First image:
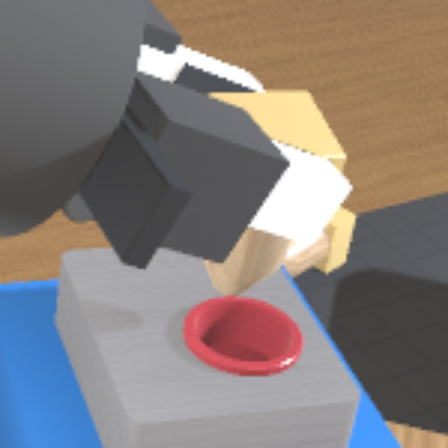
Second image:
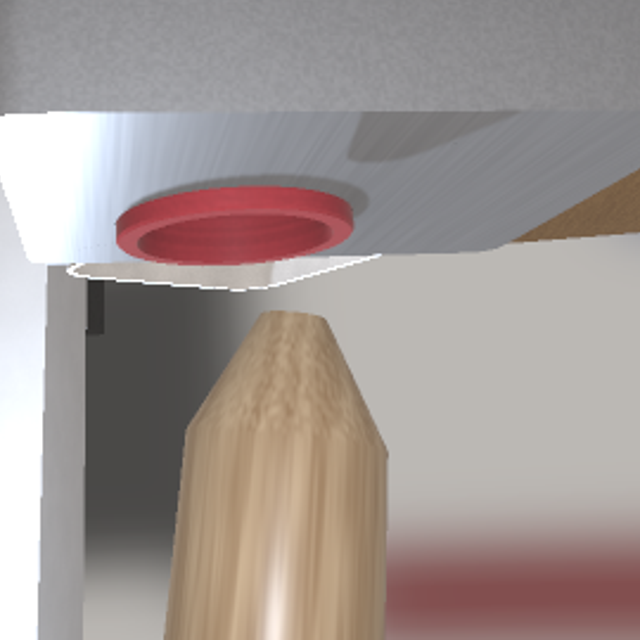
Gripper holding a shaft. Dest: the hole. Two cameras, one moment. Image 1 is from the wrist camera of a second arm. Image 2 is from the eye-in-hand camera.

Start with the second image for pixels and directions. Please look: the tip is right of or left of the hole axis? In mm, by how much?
right, 6.4 mm
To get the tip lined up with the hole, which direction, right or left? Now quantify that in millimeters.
left, 6.4 mm
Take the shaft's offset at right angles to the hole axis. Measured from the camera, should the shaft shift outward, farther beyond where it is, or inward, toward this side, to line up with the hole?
Outward
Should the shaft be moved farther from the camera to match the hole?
Yes
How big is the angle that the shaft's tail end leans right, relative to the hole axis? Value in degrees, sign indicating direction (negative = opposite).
-8.9
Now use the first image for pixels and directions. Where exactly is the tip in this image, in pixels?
(229, 285)
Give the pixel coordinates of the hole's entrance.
(243, 330)
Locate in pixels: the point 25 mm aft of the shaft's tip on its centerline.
(251, 210)
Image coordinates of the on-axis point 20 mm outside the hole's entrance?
(256, 265)
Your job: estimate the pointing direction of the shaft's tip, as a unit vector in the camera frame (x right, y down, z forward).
[-0.15, 0.75, 0.64]
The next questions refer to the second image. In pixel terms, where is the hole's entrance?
(235, 240)
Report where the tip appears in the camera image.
(293, 317)
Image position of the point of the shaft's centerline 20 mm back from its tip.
(281, 503)
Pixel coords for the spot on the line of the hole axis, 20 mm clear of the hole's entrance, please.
(246, 409)
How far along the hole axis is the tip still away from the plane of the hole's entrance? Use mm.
10.2 mm
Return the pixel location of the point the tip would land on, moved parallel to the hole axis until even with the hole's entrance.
(285, 233)
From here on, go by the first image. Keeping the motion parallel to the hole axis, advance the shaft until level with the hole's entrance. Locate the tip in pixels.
(223, 317)
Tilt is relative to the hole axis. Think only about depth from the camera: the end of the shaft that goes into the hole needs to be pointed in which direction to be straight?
Toward the camera
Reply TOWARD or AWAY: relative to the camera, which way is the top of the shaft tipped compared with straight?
TOWARD
